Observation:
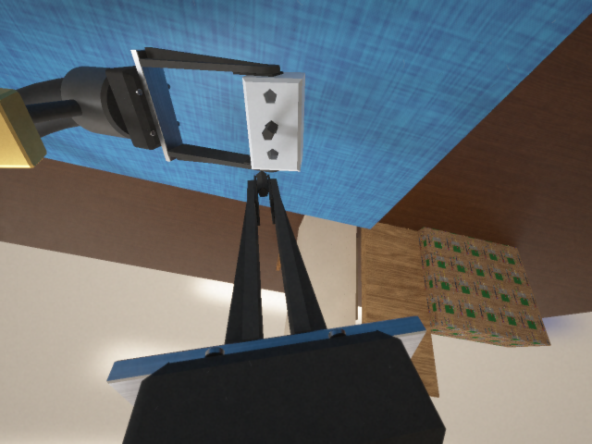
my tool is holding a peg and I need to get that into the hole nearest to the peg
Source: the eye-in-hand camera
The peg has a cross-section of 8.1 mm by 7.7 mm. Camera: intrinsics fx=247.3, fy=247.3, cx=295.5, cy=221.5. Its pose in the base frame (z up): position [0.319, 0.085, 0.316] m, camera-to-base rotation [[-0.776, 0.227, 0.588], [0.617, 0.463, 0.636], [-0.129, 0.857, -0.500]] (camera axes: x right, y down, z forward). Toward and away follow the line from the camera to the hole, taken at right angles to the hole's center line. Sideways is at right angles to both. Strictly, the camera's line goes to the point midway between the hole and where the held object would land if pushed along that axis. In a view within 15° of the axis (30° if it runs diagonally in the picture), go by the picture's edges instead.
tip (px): (261, 175)
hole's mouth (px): (273, 154)
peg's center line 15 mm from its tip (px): (262, 184)
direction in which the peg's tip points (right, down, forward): [-0.15, -0.59, 0.79]
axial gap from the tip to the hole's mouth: 15.2 mm
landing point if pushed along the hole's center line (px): (265, 167)
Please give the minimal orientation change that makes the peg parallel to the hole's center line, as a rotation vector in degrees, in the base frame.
[7, 10, 5]
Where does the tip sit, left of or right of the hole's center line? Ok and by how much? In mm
1.6 mm left
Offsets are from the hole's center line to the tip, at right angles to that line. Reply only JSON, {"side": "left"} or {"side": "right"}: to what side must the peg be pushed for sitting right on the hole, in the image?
{"side": "right"}
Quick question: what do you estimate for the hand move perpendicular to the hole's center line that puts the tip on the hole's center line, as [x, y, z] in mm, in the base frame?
[-11.5, -4.1, -4.6]
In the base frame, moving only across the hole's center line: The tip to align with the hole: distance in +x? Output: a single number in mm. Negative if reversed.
-11.5
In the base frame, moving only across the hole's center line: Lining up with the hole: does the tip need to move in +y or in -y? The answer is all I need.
-y
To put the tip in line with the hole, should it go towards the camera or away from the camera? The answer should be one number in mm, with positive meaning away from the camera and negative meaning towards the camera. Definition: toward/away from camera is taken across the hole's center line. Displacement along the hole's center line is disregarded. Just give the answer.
-12.9
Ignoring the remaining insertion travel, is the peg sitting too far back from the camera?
Yes.
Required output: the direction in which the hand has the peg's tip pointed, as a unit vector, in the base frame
[0.45, 0.14, -0.88]
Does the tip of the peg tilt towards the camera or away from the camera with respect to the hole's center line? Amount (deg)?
6° away
